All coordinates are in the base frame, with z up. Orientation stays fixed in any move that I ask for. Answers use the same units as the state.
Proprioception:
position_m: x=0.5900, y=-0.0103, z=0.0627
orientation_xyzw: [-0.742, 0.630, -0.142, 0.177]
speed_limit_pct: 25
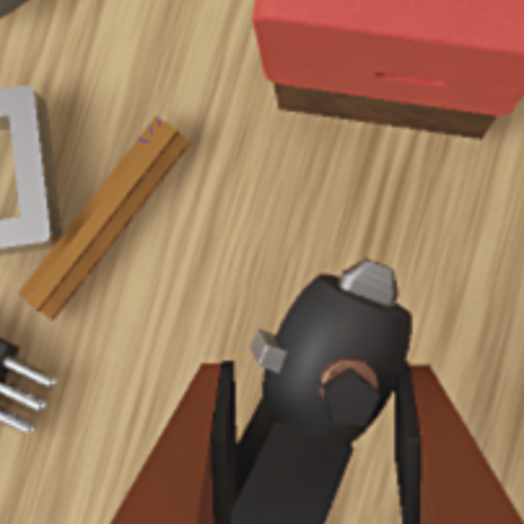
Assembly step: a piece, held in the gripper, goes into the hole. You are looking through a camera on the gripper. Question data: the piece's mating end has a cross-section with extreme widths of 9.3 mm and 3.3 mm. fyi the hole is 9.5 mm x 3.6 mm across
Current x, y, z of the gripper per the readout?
x=0.5900, y=-0.0103, z=0.0627
